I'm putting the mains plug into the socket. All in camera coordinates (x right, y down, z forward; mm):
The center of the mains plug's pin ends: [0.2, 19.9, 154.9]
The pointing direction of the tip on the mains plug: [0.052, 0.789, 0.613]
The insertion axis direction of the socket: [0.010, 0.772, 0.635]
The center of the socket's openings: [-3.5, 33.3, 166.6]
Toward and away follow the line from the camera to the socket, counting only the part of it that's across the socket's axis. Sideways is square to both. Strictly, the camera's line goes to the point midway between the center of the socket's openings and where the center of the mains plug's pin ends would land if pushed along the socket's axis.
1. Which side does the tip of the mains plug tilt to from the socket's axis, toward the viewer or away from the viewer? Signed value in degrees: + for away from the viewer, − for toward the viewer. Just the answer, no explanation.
-2
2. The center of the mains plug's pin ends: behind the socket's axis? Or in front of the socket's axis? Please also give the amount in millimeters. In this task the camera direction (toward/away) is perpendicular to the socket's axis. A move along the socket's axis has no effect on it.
In front, 0.6 mm
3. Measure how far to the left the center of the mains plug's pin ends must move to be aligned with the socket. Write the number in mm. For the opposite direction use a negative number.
3.9
